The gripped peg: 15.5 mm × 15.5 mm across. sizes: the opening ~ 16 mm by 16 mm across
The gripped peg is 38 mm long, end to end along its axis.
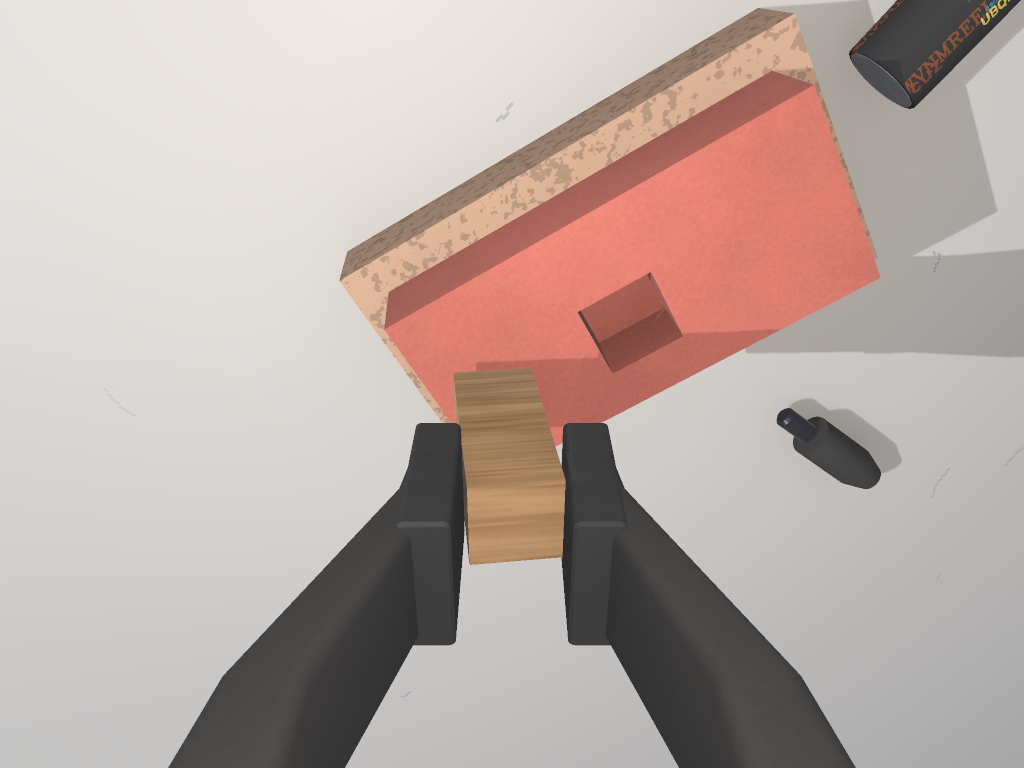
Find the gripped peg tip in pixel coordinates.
x=493, y=404
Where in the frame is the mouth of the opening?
x=631, y=324
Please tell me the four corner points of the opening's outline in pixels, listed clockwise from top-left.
x=577, y=312, x=650, y=271, x=683, y=336, x=612, y=373
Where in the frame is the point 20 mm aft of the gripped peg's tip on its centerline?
x=504, y=461
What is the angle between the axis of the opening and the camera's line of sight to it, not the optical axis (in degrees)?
28
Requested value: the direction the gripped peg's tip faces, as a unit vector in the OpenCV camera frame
[-0.12, -0.49, 0.87]
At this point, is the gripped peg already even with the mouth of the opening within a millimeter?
No
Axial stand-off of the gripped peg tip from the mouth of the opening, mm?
3.6 mm
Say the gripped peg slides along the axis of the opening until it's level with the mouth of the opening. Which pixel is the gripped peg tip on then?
x=491, y=395
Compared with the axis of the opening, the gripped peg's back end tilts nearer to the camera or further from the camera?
Further
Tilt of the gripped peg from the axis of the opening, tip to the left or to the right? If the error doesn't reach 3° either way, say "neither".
neither
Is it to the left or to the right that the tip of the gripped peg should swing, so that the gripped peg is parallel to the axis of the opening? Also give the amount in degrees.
1° right
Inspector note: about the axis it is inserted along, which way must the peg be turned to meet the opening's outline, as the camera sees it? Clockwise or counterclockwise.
counterclockwise
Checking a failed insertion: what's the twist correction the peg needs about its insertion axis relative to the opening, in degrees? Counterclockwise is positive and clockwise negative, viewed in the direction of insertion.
29°
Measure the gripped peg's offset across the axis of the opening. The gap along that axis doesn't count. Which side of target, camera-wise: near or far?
Far.
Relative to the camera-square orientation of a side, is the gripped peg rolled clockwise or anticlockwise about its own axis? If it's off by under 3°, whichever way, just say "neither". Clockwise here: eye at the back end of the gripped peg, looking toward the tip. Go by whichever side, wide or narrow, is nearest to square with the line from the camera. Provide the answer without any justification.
Clockwise
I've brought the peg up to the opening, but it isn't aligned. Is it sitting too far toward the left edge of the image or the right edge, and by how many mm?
The left edge, 31.1 mm
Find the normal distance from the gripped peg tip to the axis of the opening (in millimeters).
31.6
